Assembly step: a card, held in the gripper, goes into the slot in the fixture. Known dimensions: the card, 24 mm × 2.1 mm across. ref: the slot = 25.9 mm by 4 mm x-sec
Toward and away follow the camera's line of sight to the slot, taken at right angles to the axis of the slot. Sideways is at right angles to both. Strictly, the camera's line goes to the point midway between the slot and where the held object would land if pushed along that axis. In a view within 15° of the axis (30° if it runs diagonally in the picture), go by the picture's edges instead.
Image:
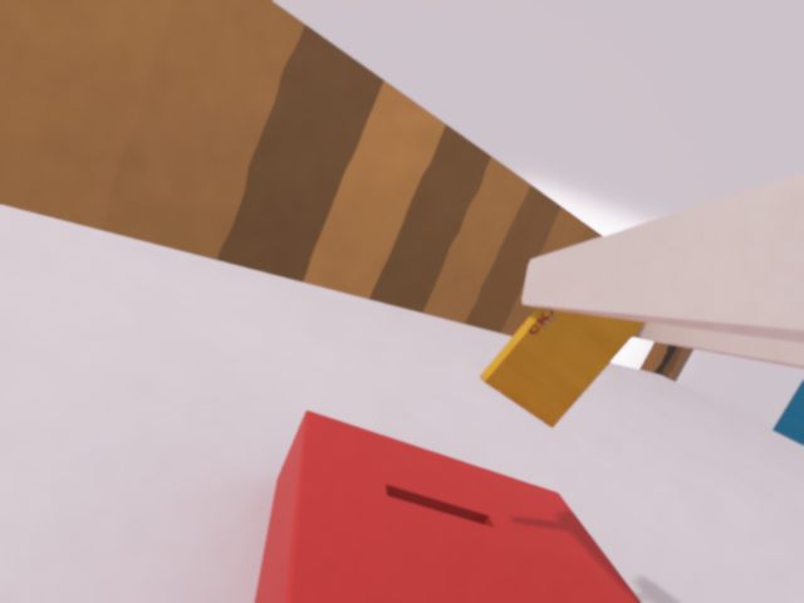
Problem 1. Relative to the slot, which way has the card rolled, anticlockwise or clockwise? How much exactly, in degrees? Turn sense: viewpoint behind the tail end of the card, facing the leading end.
15° anticlockwise

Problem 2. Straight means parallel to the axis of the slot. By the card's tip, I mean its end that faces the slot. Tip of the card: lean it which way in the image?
Right

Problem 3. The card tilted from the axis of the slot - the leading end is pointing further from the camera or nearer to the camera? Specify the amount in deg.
7° nearer

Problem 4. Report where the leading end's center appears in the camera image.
[517, 404]

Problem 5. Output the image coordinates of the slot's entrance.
[440, 506]

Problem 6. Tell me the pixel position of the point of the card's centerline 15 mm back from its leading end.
[564, 348]

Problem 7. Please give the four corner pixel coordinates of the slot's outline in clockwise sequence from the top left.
[385, 483], [488, 515], [494, 527], [387, 495]

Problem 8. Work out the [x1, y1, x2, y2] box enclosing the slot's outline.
[385, 483, 494, 527]

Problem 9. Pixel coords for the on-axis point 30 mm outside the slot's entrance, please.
[499, 385]

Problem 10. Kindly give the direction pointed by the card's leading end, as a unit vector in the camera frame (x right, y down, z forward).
[-0.62, 0.78, 0.11]

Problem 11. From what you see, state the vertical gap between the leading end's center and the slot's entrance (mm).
28.1

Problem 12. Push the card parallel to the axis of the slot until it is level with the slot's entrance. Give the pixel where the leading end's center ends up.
[460, 516]
